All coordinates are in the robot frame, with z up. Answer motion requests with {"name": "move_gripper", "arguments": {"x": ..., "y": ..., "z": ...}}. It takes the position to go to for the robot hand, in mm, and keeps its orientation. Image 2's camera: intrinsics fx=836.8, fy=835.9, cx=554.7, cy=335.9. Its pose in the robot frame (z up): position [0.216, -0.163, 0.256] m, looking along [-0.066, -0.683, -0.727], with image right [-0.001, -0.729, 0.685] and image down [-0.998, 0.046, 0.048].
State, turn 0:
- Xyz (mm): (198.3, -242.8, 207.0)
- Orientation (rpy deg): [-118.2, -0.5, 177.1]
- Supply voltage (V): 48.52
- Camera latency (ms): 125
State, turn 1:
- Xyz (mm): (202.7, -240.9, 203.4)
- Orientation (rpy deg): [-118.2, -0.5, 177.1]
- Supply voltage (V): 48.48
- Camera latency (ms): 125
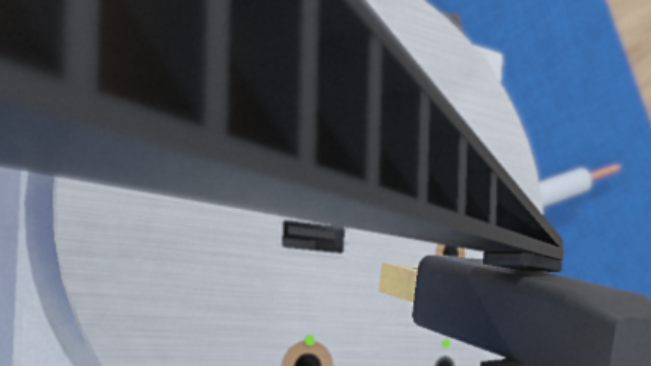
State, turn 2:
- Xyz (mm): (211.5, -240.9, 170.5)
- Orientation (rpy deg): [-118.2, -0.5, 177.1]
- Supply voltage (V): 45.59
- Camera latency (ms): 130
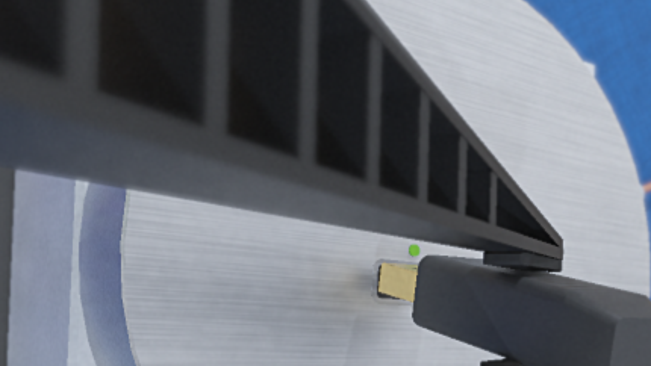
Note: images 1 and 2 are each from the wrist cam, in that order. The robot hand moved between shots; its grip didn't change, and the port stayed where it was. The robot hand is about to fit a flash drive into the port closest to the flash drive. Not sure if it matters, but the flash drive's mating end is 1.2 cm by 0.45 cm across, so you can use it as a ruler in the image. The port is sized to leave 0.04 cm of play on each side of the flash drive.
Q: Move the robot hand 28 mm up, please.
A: {"name": "move_gripper", "arguments": {"x": 211.5, "y": -240.9, "z": 198.5}}
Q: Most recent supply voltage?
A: 45.59 V
